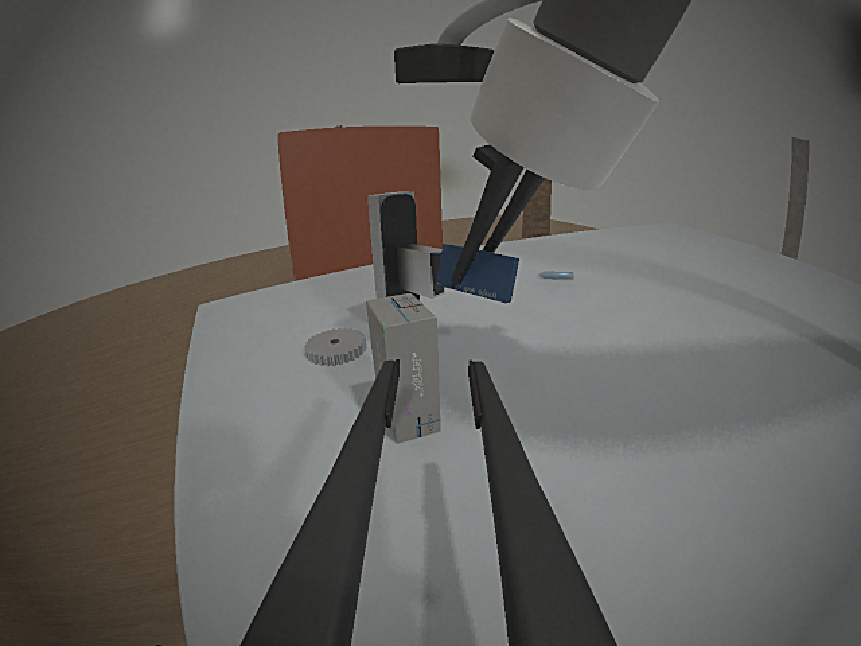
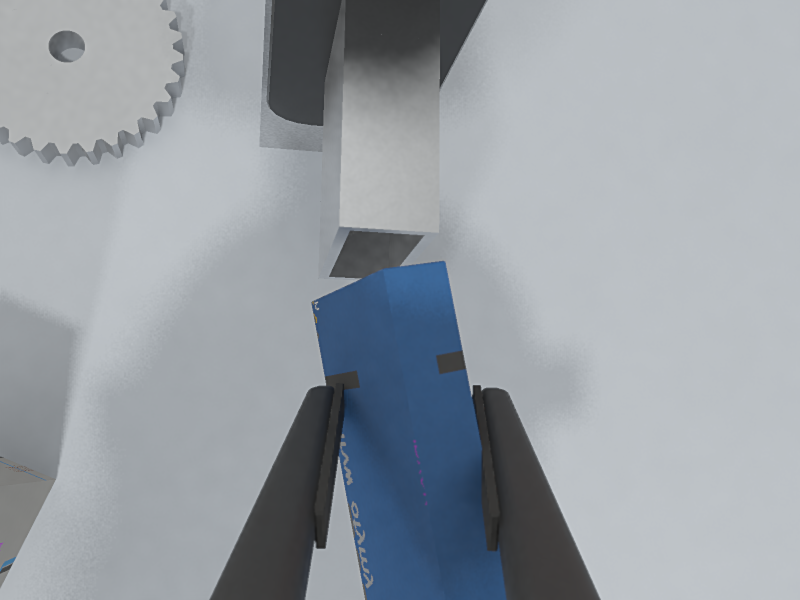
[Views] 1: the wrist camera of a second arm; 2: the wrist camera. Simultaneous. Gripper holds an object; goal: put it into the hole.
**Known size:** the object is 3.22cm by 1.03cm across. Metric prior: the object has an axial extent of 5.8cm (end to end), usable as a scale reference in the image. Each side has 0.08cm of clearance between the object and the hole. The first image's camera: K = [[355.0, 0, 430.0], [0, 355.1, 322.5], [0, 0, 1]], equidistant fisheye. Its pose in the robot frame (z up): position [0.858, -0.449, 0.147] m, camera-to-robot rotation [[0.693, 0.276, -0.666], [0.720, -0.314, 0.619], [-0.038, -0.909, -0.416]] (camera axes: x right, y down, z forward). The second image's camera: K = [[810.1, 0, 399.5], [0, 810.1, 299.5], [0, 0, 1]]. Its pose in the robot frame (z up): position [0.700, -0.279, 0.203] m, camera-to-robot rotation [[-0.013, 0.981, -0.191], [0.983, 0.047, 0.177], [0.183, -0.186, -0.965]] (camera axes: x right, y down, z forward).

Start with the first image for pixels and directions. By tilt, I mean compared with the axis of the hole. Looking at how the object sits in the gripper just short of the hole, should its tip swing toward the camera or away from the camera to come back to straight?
Its tip should swing 13° away from the camera.
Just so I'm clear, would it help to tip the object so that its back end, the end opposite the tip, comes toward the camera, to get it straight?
Yes
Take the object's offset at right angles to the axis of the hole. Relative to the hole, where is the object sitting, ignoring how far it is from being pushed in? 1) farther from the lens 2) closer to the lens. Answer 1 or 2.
2
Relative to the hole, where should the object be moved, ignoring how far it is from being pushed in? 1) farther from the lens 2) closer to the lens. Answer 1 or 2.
1
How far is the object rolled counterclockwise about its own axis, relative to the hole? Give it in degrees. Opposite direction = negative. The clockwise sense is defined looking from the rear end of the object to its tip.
-14
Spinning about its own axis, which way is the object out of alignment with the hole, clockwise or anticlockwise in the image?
It's out clockwise.
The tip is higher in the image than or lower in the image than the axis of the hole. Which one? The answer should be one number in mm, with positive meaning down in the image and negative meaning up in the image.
-8.4
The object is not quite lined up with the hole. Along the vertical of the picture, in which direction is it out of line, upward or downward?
Upward
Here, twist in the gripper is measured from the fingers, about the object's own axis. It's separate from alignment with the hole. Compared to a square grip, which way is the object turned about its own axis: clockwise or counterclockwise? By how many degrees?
Clockwise, 26 degrees
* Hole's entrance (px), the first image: (438, 274)
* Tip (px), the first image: (442, 264)
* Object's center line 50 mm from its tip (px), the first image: (502, 278)
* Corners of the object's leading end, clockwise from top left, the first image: (442, 243), (449, 244), (442, 284), (436, 285)
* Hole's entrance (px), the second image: (371, 258)
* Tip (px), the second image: (371, 282)
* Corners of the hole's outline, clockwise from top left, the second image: (349, 230), (424, 235), (388, 280), (328, 276)
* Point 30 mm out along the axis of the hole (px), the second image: (368, 430)
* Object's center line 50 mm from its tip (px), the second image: (429, 590)
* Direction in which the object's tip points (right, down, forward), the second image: [-0.19, -0.98, 0.08]
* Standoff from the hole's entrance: 6.5 mm
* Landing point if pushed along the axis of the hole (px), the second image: (372, 244)
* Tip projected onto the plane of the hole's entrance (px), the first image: (436, 263)
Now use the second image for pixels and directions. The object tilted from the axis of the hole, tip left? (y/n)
Yes
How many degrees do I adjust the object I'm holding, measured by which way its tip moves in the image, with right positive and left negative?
12°
